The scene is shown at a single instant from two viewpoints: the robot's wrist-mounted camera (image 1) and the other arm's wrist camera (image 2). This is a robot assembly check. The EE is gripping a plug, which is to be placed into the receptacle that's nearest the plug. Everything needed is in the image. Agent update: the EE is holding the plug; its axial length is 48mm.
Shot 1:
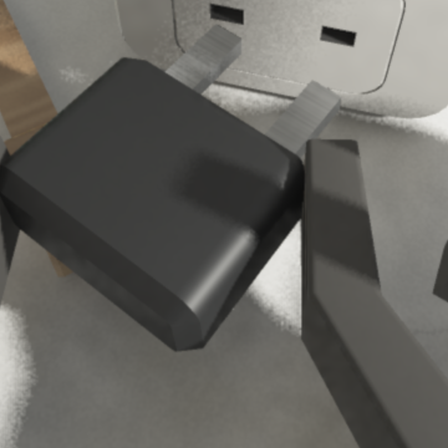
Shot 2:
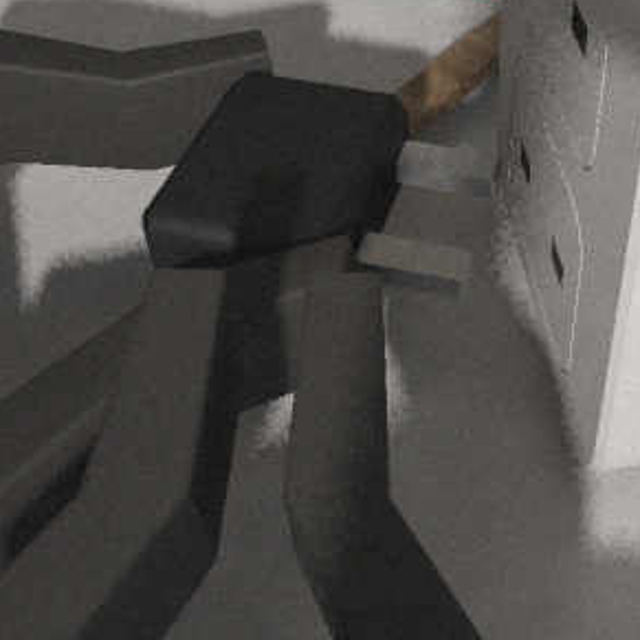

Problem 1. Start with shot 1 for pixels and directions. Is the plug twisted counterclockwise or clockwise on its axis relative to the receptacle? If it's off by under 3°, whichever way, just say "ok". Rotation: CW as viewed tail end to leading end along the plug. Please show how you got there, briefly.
Across its leading end, its midline runs from [217, 29] to [341, 101]
Matched to the receptacle, that would run from [217, 28] to [341, 103]
So it's rolled about 2° counterclockwise
So: ok
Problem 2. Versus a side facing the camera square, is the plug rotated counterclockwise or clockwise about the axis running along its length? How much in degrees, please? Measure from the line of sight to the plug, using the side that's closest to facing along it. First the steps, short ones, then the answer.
Across its leading end, its midline runs from [217, 29] to [341, 101]
Square to the camera, that would run from [221, 12] to [333, 116]
So it's rolled about 24° counterclockwise
So: counterclockwise, 24°
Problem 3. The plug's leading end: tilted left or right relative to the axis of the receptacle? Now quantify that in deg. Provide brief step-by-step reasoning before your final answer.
Leading end at [277, 64]
30 mm back along its center line: [168, 181]
If it were straight, that would be at [237, 210]
The difference has a component of 74.7 px left
At about 6.27 px/mm, that's 74.7 / 6.27 = 11.9 mm
Its tail end leans asin(11.9 / 30) = 23° that way, so its leading end points right
So: right, 23°
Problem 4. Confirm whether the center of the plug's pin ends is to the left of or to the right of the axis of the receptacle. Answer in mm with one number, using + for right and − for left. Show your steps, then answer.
Leading end at [277, 64], receptacle at [282, 25]
Gap along the axis ≈ 9.4 mm
Pushed straight in, it lands at [287, 26]
Its miss has a component of 5.9 px right
Scale that way ≈ 5.17 px/mm
Offset = 5.9 / 5.17 = 1.1 mm
So: +1.1
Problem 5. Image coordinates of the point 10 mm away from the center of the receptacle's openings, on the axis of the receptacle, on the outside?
[270, 65]
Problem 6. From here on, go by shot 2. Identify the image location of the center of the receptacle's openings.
[540, 210]
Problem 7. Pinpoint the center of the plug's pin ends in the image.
[483, 223]
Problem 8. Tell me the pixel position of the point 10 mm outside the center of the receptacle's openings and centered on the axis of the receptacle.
[478, 218]
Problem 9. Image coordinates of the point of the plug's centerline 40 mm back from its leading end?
[243, 181]
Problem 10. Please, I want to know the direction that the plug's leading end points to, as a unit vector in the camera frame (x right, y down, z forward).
[0.98, 0.16, -0.15]
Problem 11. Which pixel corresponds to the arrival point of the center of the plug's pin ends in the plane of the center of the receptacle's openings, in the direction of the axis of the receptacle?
[541, 216]
